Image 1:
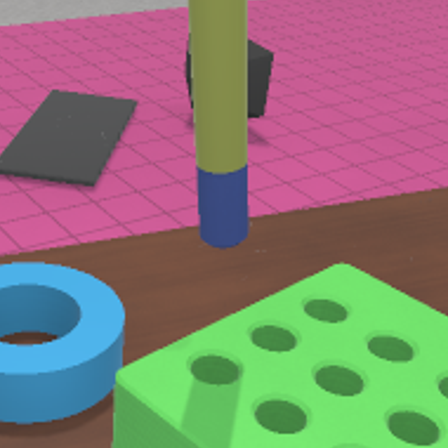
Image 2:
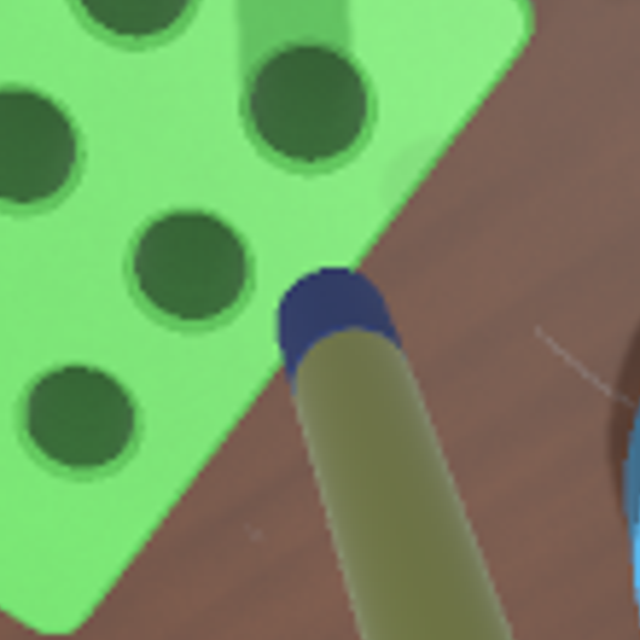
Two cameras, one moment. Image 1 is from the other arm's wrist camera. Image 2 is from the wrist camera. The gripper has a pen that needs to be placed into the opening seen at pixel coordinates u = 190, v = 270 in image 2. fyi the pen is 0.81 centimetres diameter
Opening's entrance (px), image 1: (274, 335)
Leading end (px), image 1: (224, 238)
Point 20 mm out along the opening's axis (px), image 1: (292, 241)
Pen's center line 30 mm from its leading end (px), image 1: (219, 59)
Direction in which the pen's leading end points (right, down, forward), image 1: [0.07, 0.74, 0.67]
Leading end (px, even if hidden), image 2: (330, 319)
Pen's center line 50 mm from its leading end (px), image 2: (424, 602)
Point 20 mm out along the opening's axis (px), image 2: (175, 382)
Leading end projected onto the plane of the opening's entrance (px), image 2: (335, 201)
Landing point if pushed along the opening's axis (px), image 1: (210, 341)
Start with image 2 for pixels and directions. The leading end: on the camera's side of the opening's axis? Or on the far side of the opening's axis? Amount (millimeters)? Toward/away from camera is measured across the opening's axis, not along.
Camera's side, 6.8 mm
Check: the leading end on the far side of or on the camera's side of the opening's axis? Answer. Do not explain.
Camera's side
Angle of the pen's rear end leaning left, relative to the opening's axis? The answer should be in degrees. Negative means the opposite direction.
-7
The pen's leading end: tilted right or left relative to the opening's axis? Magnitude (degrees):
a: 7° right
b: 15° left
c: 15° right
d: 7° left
d
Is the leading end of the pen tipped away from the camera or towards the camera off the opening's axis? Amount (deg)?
Away, 6°
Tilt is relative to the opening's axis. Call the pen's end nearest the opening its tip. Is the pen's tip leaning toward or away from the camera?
It's leaning away from the camera.
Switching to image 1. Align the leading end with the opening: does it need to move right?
Yes
